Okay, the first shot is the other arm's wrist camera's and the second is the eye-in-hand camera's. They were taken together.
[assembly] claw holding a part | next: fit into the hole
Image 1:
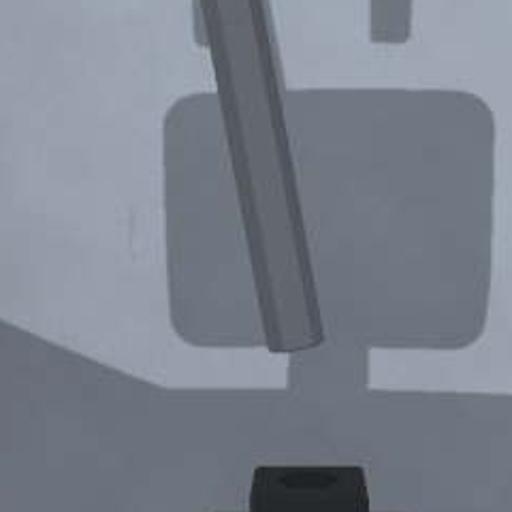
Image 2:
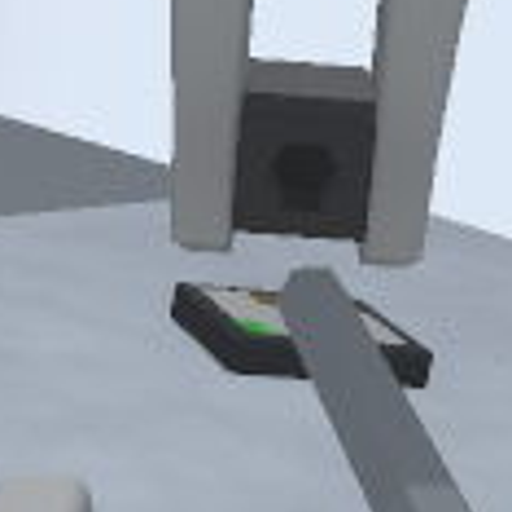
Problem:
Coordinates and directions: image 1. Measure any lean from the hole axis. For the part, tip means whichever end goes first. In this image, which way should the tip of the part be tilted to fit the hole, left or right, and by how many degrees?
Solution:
Left, 10 degrees
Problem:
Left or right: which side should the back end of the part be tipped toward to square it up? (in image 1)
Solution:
Right
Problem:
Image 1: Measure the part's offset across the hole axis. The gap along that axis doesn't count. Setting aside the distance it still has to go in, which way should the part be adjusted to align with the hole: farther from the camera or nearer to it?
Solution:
Nearer
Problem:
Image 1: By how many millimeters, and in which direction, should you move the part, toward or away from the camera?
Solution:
6.5 mm toward the camera
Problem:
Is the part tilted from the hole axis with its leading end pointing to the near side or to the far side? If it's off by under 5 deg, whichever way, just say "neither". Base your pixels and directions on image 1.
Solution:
neither
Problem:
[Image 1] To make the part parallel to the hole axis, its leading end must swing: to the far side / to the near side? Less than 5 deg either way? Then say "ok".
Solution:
ok
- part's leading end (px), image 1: (296, 348)
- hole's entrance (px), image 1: (309, 479)
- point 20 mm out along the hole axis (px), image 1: (309, 278)
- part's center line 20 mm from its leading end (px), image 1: (261, 157)
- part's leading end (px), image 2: (311, 297)
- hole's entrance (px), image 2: (303, 177)
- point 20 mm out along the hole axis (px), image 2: (301, 243)
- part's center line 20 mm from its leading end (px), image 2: (360, 393)
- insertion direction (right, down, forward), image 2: [0.00, -0.46, 0.89]
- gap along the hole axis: 12.2 mm
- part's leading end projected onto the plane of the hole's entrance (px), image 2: (311, 253)
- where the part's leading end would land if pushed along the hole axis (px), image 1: (297, 462)
